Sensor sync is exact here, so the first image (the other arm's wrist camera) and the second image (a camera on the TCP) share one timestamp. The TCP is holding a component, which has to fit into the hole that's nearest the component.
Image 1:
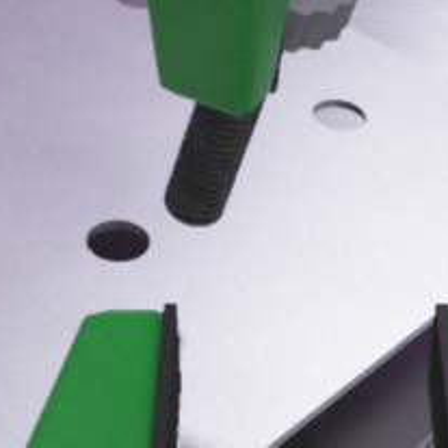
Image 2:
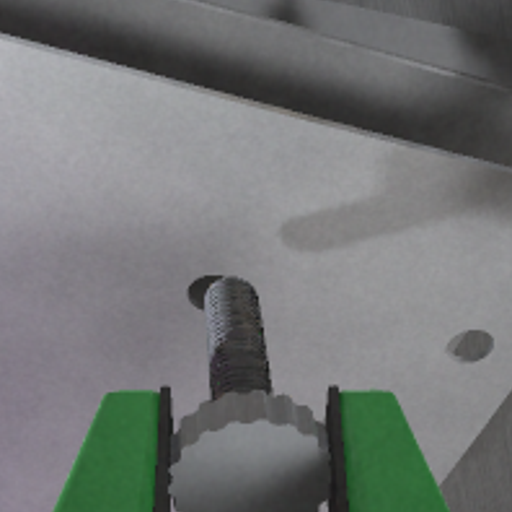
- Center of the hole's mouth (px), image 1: (118, 240)
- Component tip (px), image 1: (193, 204)
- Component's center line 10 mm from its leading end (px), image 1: (213, 148)
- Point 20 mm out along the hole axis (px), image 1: (128, 114)
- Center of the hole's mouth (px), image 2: (213, 293)
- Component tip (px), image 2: (231, 298)
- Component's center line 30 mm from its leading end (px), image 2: (245, 429)
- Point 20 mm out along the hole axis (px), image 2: (211, 388)
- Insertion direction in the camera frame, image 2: [0.00, -0.51, 0.86]
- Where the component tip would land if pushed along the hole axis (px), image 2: (231, 240)
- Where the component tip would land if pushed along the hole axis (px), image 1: (184, 284)
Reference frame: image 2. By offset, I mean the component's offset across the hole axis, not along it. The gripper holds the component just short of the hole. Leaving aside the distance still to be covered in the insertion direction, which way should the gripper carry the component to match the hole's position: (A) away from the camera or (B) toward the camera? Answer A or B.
A
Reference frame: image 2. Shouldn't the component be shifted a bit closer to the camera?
No
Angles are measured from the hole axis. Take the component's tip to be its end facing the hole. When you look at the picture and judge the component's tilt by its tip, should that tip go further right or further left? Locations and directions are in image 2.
The tip should go further right.
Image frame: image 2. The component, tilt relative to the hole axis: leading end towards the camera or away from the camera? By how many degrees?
Away, 12°
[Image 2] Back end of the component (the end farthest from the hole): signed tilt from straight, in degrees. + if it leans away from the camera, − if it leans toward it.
-12°
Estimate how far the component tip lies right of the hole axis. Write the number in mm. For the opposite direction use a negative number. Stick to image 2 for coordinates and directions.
2.7
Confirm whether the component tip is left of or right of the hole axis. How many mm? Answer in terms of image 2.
Right, 2.7 mm
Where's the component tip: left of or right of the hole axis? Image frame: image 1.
Right
